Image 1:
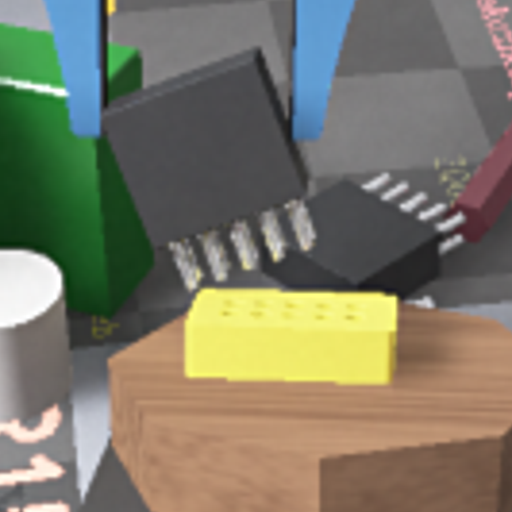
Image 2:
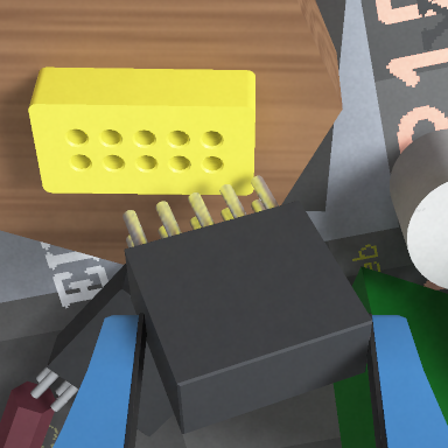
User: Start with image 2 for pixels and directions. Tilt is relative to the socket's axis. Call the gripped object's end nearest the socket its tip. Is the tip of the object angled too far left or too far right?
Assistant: Too far left

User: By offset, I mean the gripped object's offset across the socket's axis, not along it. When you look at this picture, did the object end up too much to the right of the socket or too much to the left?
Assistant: right

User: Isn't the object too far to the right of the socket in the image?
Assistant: Yes

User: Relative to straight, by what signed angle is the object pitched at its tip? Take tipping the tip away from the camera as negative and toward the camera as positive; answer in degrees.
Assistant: -3°

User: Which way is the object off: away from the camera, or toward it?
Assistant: away
